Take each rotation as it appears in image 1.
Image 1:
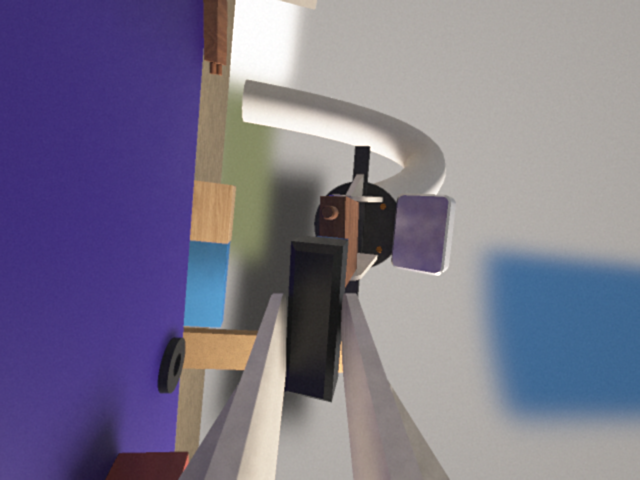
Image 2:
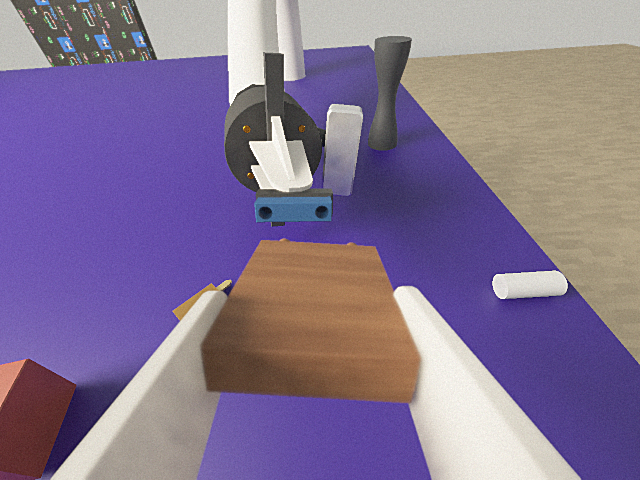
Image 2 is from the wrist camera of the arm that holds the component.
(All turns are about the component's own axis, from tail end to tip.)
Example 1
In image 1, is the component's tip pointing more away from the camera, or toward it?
toward

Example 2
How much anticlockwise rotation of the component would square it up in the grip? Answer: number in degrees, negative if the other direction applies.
-3

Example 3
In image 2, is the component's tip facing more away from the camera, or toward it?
away

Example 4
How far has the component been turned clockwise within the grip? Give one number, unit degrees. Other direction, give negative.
-3
